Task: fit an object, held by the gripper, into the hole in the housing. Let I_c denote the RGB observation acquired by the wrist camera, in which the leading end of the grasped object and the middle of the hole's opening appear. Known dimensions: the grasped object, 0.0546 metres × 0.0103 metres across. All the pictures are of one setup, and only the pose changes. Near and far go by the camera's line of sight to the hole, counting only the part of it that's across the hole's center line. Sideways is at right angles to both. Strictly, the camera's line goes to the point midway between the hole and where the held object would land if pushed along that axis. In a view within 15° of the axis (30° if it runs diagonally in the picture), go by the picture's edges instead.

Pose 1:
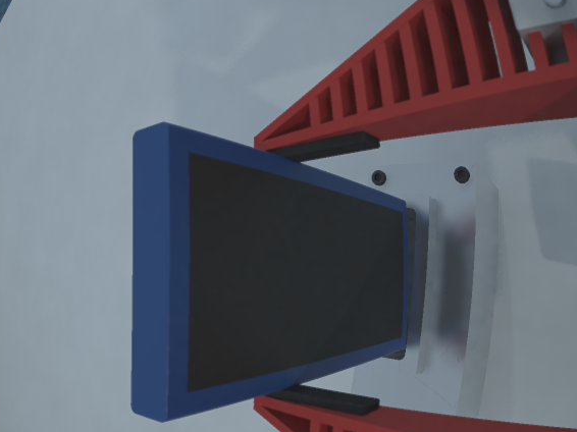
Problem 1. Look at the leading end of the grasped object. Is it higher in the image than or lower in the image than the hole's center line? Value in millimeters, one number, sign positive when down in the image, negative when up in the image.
-3.1
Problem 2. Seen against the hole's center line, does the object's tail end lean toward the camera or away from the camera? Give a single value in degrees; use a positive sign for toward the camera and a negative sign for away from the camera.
0
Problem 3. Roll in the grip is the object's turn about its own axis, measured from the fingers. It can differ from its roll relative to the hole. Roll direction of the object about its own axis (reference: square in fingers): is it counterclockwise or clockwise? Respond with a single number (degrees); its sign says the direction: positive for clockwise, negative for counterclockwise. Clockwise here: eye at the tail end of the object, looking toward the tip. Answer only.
0
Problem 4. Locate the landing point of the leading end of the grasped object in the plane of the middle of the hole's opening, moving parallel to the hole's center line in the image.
(398, 275)

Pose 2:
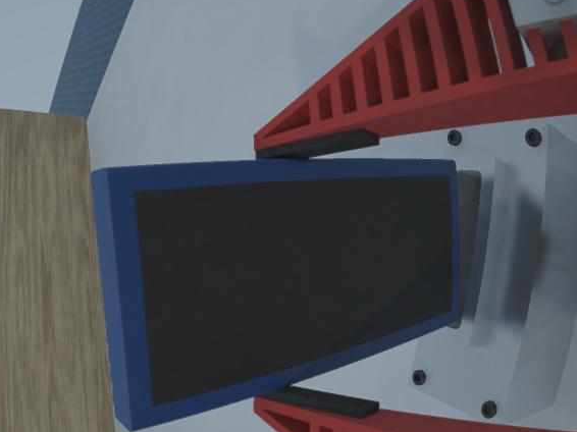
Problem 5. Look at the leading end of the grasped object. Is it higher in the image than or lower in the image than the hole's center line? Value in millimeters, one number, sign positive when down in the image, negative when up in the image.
-1.8
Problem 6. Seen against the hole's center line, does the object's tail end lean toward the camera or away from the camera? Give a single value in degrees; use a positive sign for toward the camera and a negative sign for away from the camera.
4
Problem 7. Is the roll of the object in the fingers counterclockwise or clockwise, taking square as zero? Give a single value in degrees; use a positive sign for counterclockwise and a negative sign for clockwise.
-6
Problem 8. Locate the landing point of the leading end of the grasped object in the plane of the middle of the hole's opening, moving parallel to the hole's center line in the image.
(465, 244)

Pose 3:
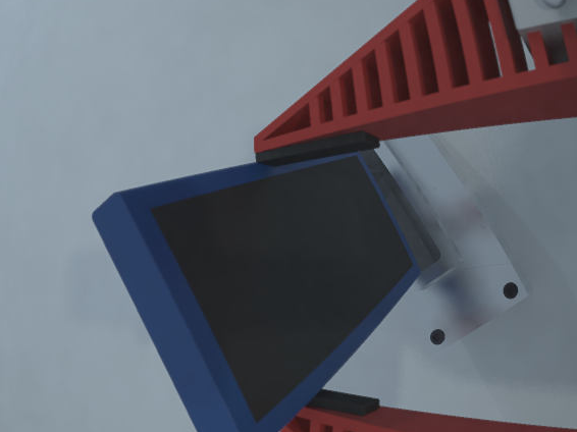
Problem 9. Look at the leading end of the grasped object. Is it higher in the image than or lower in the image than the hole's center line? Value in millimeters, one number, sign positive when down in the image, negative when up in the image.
4.7
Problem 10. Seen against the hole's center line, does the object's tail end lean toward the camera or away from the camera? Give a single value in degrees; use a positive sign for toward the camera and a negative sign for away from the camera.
7
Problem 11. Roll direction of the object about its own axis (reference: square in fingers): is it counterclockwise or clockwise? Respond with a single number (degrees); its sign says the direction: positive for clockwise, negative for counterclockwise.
-22
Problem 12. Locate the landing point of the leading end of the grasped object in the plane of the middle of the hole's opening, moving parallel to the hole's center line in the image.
(394, 218)

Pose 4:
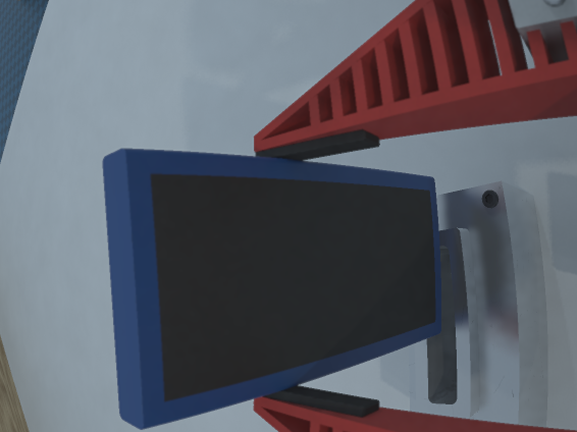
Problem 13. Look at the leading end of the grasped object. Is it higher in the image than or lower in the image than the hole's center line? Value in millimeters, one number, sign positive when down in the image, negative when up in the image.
-25.2
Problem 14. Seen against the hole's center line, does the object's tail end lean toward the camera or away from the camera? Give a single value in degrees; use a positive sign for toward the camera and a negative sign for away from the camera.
-4
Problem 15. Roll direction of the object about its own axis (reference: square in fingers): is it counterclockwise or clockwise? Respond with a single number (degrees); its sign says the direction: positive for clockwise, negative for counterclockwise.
0
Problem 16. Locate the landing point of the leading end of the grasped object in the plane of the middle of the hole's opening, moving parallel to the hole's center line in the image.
(433, 255)

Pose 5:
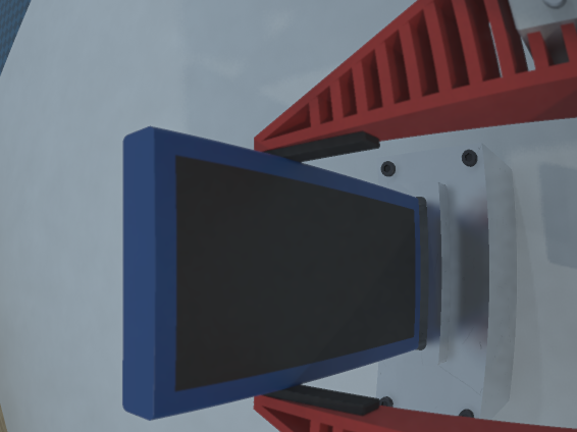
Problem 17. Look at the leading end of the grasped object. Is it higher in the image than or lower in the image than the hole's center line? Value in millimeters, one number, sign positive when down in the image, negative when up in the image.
0.0
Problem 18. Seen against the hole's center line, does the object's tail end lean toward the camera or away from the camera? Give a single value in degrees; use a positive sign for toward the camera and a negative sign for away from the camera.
0
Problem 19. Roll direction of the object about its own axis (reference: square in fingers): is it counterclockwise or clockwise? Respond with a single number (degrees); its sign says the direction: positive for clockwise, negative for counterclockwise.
0
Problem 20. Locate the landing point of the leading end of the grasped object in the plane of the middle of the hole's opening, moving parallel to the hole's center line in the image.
(414, 273)

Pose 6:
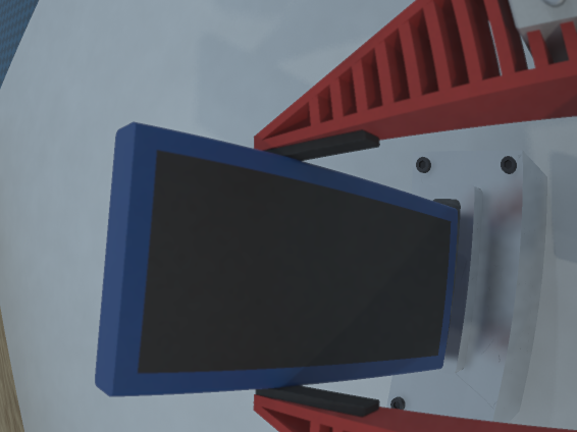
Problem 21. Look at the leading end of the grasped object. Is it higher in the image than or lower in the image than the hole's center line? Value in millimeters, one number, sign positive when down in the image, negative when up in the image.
3.7
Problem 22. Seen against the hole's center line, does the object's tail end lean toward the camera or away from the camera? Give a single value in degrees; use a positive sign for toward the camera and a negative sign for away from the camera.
-9
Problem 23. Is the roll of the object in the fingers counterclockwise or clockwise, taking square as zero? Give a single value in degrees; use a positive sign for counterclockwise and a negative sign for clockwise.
-4
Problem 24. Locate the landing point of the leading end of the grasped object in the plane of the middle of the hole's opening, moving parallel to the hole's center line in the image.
(449, 287)

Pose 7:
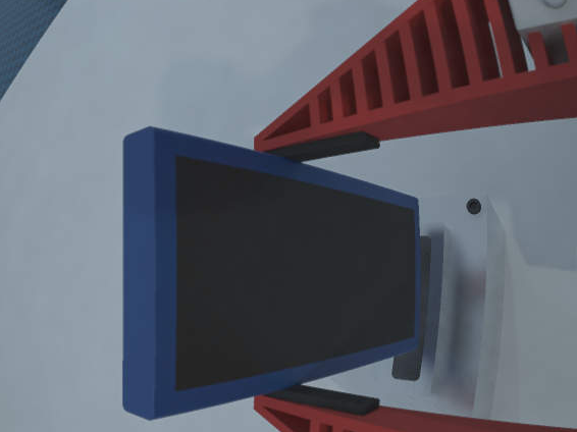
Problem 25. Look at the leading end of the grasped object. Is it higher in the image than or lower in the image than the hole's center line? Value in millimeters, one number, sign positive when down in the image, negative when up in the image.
-10.2
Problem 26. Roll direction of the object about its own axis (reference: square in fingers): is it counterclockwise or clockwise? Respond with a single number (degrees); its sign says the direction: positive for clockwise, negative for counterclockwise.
0
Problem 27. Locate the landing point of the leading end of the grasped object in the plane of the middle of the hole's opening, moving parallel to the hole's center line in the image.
(420, 281)

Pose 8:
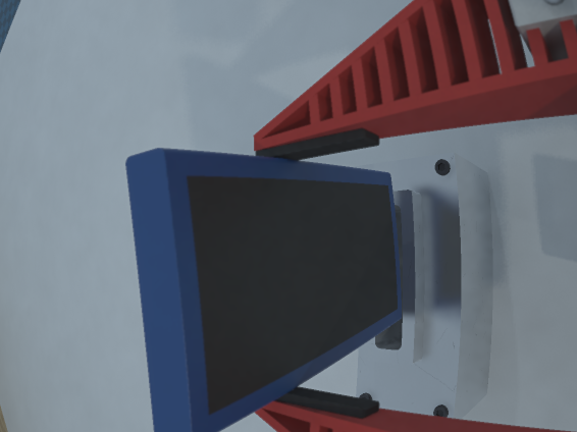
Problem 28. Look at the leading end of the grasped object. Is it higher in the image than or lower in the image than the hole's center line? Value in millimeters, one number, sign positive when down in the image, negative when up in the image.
-11.7
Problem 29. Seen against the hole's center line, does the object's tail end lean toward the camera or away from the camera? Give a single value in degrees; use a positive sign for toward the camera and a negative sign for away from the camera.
6
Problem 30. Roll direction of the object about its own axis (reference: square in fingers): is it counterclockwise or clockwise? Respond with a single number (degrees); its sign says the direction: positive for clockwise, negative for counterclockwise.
-1
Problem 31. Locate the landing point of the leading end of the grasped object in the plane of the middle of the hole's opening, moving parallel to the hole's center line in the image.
(397, 247)
